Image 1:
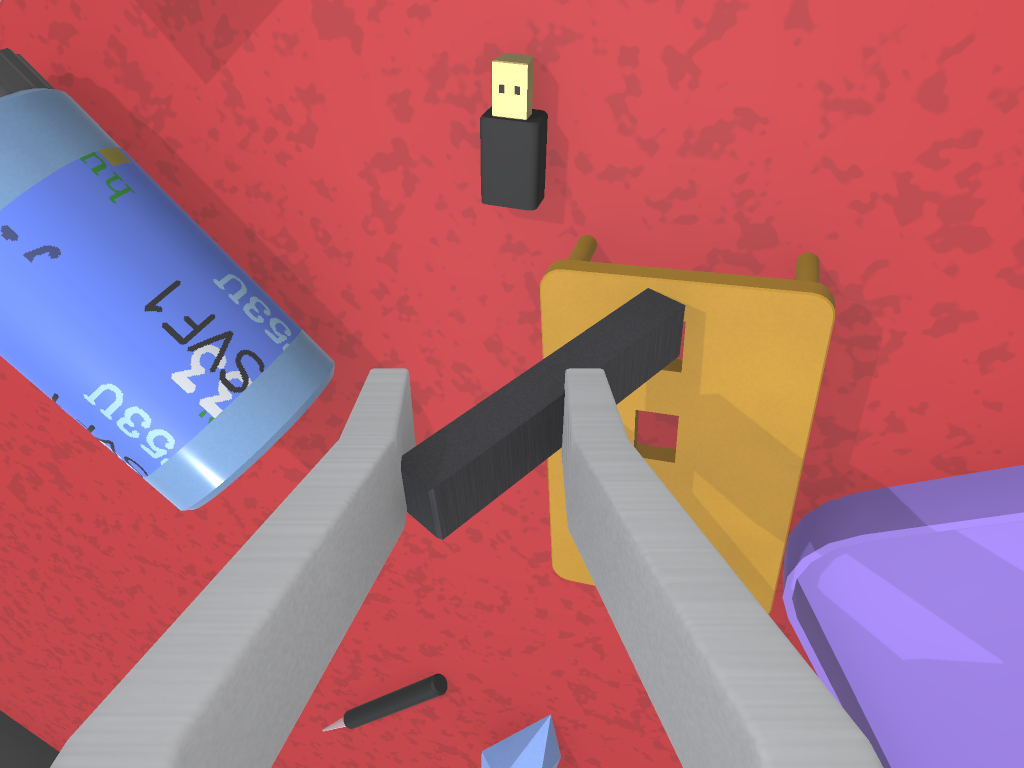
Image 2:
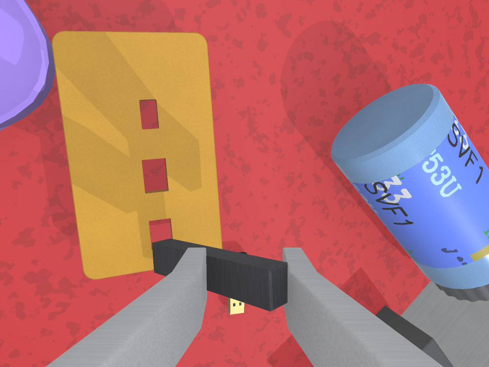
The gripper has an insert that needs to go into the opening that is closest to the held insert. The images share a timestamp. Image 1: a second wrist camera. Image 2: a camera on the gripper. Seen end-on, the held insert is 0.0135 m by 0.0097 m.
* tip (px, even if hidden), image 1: [665, 320]
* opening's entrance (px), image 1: [661, 345]
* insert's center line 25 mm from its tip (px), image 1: [589, 376]
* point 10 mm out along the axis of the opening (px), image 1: [654, 369]
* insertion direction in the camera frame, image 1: [0.30, -0.58, 0.76]
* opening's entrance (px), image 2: [161, 234]
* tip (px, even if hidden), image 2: [161, 254]
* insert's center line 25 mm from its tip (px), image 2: [195, 264]
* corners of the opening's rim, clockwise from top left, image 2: [148, 221], [170, 218], [173, 246], [151, 250]
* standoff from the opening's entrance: 3.5 mm
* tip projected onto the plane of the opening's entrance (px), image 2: [160, 252]
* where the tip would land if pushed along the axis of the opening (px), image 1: [668, 312]
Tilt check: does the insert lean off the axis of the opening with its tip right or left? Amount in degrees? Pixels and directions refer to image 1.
27 degrees right
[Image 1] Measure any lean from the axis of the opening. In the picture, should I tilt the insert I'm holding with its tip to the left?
Yes
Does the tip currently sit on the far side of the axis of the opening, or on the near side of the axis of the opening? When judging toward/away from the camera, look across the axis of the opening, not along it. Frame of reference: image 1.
near side
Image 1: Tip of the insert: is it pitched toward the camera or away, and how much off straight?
Toward, 9°
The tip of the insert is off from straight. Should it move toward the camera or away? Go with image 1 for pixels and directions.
away
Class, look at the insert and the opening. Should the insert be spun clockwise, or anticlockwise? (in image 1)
anticlockwise
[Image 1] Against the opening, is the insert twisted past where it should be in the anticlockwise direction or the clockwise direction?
clockwise
